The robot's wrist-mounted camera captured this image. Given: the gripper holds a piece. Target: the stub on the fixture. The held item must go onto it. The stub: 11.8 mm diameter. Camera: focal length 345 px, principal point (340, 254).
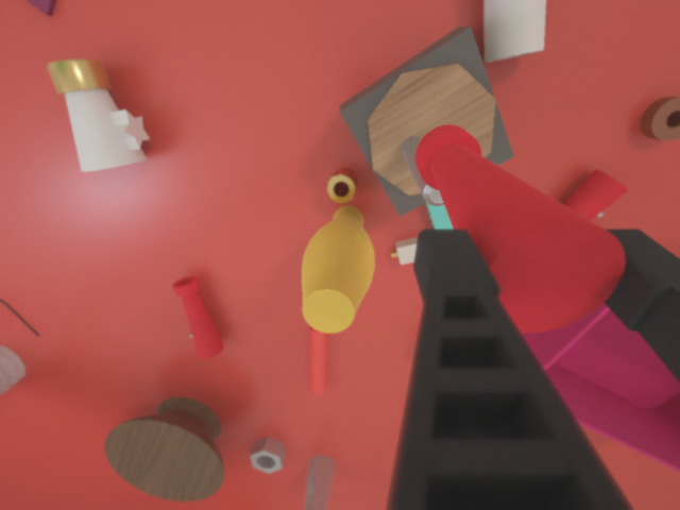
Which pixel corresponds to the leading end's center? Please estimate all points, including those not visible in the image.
(443, 154)

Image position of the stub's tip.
(440, 193)

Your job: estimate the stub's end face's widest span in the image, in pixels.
22 px

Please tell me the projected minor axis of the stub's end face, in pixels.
18 px

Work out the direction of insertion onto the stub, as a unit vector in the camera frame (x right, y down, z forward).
[0.00, -0.55, 0.83]

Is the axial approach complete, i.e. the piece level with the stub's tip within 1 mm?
yes

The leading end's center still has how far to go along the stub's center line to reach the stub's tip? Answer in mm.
0.2 mm

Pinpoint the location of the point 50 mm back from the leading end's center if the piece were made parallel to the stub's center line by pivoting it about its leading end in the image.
(499, 222)

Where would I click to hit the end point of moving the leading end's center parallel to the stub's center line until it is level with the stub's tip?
(443, 154)

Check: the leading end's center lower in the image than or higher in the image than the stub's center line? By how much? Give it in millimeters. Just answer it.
higher, 14.7 mm

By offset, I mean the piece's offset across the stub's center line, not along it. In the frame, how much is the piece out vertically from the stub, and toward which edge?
14.7 mm, toward the top edge

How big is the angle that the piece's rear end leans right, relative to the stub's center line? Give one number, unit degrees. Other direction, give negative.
0

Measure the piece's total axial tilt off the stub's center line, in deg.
0°
